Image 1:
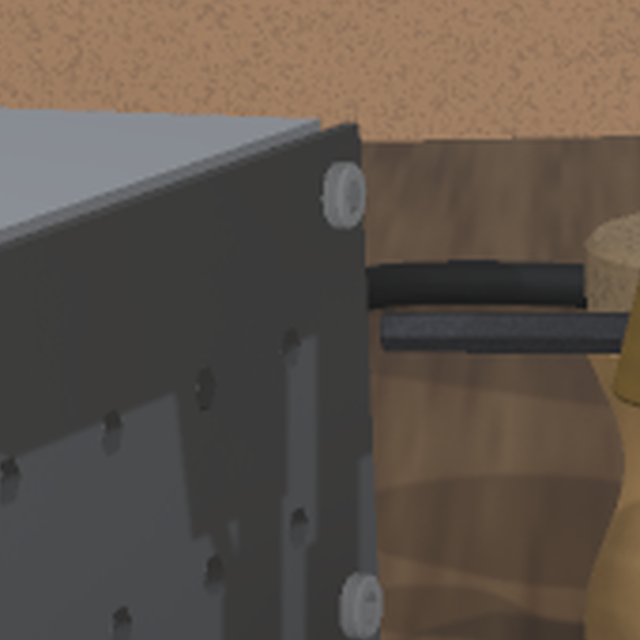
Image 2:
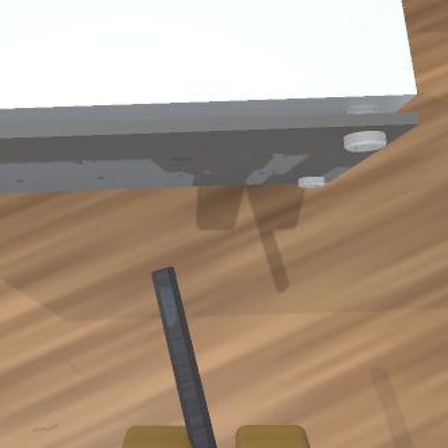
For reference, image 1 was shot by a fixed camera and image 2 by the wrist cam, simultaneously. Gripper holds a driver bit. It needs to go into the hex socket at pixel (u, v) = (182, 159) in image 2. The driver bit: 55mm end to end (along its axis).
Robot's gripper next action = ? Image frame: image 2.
Tilt the driver bit's tail end 13 degrees left, pivoting on its tip. Move the driver bit 3.3 mm right and 6.1 mm farther from the camera. Then guide it straight in.
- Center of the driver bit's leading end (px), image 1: (383, 331)
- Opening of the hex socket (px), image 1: (205, 389)
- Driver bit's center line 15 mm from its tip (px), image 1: (577, 333)
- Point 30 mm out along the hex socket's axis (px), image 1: (556, 417)
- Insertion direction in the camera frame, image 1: [-0.84, 0.00, 0.54]
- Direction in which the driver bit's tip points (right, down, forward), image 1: [-0.94, 0.03, 0.33]
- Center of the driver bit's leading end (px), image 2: (162, 269)
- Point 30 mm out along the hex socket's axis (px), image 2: (185, 358)
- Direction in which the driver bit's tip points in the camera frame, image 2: [-0.26, -0.92, 0.28]
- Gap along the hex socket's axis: 17.1 mm
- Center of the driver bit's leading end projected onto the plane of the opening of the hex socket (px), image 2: (161, 151)
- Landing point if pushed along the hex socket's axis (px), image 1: (186, 318)
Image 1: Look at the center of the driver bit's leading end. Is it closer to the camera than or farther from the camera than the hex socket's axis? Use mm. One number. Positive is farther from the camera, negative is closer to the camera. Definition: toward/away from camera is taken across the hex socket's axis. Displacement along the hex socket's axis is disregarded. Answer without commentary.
-4.2
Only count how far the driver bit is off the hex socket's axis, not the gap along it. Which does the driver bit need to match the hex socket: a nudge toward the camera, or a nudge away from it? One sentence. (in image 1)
It needs a nudge away from the camera.
